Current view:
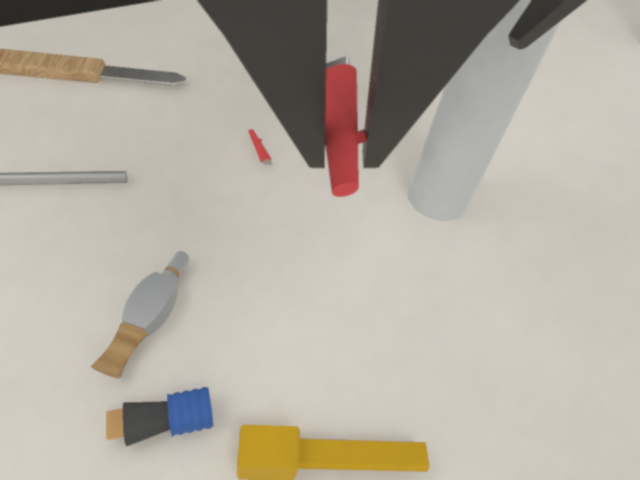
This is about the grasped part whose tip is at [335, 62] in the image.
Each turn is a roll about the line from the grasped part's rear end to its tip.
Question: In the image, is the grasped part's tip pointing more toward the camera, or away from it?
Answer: Away
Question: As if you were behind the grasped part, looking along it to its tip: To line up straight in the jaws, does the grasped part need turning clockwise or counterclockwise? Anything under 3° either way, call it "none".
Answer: Clockwise
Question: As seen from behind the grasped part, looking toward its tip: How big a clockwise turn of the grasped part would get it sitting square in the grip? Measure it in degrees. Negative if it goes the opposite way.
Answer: 21
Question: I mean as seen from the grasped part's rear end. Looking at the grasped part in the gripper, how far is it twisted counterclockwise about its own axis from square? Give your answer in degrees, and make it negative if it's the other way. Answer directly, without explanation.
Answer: 21
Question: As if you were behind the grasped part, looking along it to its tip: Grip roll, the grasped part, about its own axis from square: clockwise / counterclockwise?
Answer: Counterclockwise
